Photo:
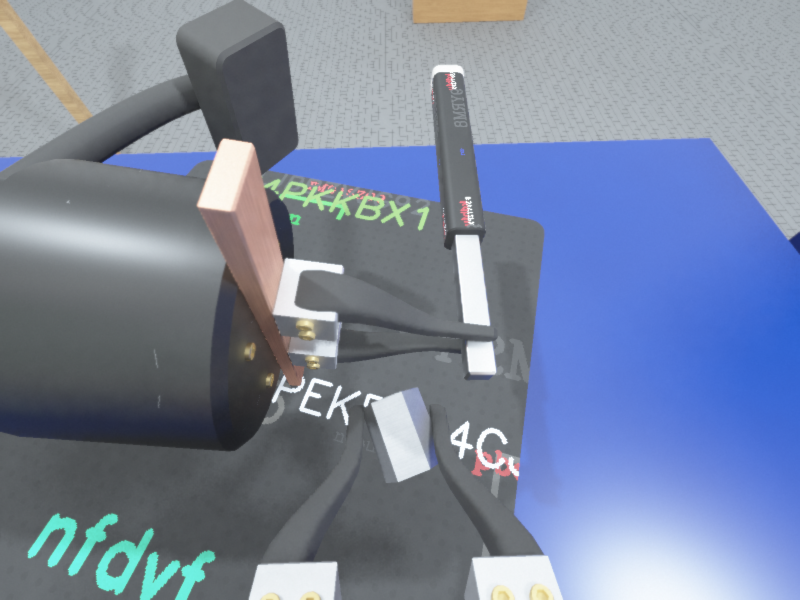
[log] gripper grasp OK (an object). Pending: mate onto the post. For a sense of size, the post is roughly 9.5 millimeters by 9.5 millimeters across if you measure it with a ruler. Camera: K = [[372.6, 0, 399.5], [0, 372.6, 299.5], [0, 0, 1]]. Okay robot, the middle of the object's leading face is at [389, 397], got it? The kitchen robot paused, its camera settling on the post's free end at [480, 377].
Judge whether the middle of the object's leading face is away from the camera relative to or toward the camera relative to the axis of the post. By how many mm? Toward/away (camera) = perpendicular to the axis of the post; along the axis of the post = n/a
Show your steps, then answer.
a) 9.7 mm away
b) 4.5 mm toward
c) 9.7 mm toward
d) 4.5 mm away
Leading end at [389, 397], post at [480, 377]
Gap along the axis ≈ 4.8 mm
Pushed straight on, it lands at [389, 384]
Its miss has a component of 3.0 px away from the camera
Scale that way ≈ 0.67 px/mm
Offset = 3.0 / 0.67 = 4.5 mm
=> d
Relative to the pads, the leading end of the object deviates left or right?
left
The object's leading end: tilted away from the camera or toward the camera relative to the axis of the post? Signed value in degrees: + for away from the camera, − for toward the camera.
-9
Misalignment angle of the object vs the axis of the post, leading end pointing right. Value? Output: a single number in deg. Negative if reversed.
-19
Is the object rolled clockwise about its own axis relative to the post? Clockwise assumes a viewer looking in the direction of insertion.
no
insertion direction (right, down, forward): [-0.02, -0.90, 0.43]
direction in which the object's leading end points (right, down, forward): [-0.36, -0.89, 0.30]
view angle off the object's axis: 86 degrees
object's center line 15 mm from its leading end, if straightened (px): [389, 443]
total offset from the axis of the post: 31.9 mm
